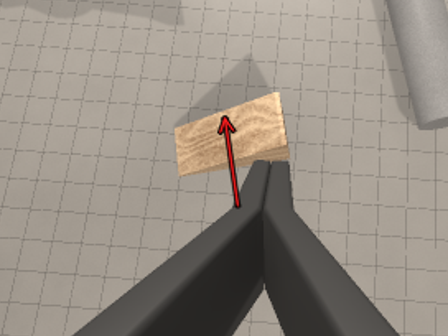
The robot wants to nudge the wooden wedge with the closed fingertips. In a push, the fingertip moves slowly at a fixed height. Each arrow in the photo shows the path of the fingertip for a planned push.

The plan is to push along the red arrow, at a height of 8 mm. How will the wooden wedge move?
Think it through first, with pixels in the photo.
The push goes from (237, 205) to (224, 118).
In the photo, it goes mostly up.
The center of mass is at (245, 136).
The push's line passes left of the center of mass.
Pushing up, left of the center of mass, turns it clockwise.
Answer: It slides, and turns clockwise by about 60° (seen from above).
